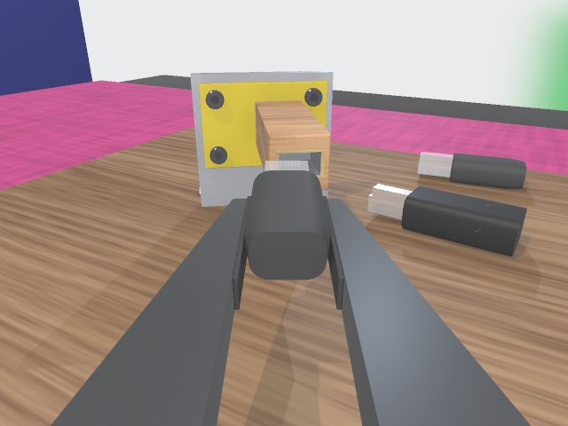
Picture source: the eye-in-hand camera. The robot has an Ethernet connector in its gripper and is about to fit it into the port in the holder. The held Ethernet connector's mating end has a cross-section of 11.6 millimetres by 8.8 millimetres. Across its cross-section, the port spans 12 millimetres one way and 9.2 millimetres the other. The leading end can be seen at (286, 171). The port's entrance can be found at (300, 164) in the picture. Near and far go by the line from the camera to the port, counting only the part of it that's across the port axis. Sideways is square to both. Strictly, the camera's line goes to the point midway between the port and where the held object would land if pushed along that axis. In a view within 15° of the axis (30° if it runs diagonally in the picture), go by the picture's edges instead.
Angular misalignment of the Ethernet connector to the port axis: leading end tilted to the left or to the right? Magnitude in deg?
right, 7°
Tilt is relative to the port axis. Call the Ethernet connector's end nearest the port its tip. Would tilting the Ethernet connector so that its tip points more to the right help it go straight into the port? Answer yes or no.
no
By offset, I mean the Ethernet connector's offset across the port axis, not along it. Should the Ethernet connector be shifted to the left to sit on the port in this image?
No
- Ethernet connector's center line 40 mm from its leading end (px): (287, 240)
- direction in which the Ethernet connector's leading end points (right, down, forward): [0.00, -0.43, 0.90]
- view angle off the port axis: 21°
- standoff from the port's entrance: 1.8 mm
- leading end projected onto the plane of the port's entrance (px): (285, 169)
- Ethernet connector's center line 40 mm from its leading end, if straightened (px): (314, 237)
